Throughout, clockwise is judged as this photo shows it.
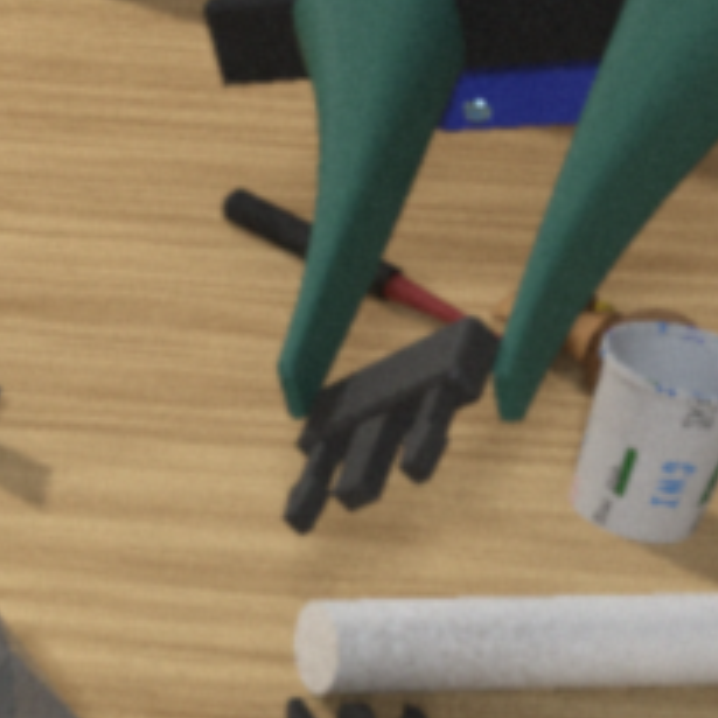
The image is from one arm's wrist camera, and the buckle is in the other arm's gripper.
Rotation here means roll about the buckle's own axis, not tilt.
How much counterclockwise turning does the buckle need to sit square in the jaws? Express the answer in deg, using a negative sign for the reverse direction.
-30
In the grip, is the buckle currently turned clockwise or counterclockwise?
Counterclockwise
